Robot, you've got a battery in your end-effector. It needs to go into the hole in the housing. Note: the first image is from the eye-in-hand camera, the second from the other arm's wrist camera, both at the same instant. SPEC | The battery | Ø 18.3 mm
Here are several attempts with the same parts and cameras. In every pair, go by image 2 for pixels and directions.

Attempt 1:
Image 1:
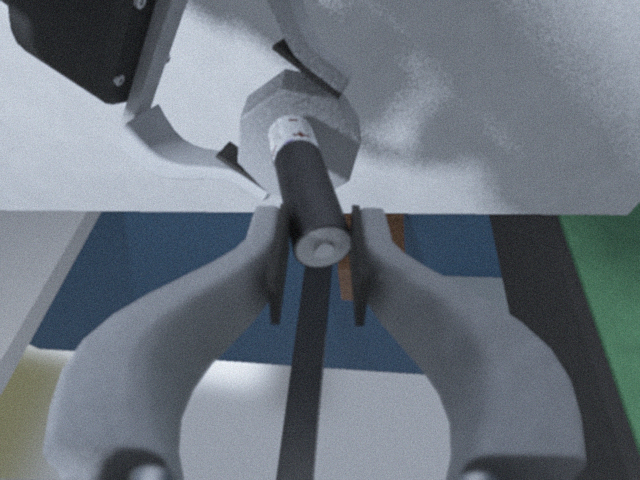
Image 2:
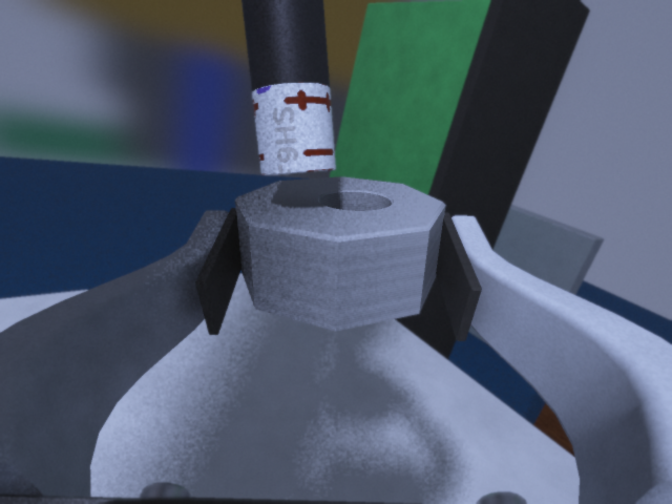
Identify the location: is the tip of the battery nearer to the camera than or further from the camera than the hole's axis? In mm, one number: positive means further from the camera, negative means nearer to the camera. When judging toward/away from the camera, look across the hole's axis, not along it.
-9.1

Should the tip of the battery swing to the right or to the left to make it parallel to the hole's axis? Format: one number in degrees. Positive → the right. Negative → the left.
-5

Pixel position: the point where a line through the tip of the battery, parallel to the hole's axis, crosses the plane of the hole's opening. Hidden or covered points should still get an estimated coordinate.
(299, 208)

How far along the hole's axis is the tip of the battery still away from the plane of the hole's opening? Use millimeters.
8.9 mm

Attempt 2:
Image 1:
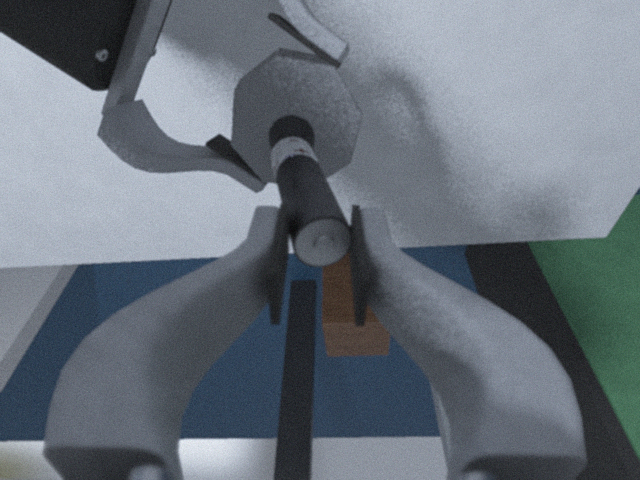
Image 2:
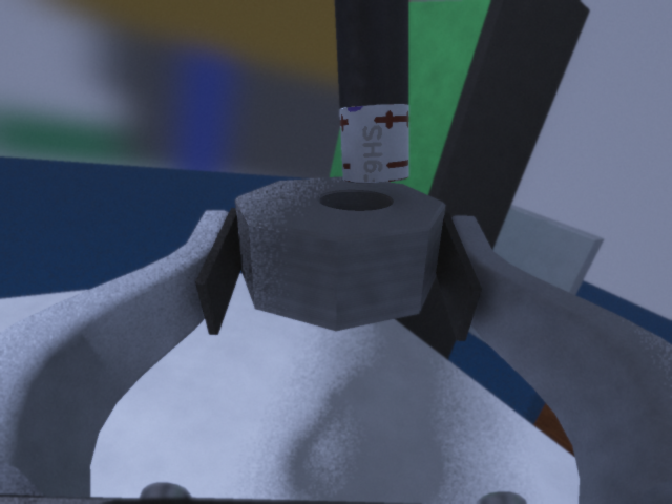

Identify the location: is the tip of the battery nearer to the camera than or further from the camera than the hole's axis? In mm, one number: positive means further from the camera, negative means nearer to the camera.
+3.6

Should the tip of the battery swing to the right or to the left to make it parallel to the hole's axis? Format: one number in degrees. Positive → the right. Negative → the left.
-5

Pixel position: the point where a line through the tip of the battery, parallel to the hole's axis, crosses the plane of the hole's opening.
(374, 196)

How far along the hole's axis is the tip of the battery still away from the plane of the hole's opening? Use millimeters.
5.0 mm
